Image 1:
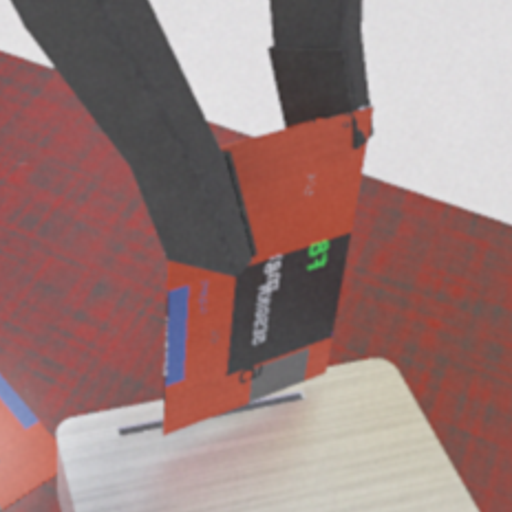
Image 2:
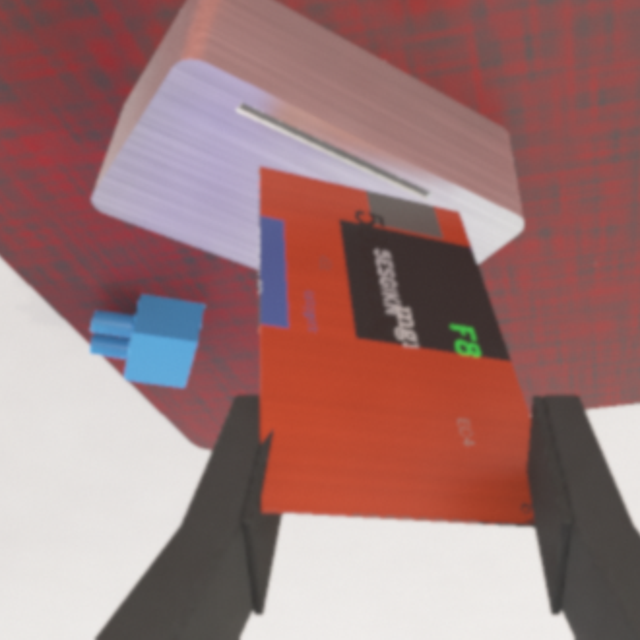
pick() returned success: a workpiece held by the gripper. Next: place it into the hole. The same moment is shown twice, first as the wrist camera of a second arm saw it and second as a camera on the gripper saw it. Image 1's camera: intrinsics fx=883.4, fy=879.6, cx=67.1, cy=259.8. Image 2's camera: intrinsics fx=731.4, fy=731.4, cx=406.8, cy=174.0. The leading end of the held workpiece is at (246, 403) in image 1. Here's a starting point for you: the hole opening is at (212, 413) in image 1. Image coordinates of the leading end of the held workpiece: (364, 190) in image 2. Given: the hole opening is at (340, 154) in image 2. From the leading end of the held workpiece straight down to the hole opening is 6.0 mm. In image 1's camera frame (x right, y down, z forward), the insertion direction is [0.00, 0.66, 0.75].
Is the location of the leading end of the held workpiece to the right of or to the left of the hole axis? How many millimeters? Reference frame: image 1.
9 mm right
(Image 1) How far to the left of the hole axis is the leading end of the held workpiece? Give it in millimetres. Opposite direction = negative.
-9
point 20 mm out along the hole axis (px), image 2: (337, 216)
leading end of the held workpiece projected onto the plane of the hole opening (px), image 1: (243, 414)
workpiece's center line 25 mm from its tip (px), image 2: (377, 258)
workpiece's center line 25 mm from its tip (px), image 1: (254, 336)
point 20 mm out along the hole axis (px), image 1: (221, 373)
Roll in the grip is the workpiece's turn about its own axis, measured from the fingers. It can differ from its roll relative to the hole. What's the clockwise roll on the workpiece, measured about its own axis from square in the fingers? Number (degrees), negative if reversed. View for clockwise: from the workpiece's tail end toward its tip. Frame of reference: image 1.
23
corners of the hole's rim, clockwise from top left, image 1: (118, 428), (300, 392), (303, 398), (120, 435)
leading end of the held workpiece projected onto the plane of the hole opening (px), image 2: (364, 173)
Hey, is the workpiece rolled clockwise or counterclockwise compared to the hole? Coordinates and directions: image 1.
counterclockwise
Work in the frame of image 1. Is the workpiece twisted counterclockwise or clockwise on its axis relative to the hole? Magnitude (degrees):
12° counterclockwise
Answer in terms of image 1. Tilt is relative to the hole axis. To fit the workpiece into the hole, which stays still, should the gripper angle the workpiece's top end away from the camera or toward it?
Angle the top end 11 degrees toward the camera.
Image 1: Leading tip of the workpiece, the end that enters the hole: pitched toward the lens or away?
Toward the lens
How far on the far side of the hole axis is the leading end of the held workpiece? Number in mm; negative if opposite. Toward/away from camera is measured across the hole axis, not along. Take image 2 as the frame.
7
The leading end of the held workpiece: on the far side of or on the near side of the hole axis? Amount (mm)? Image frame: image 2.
7 mm to the far side
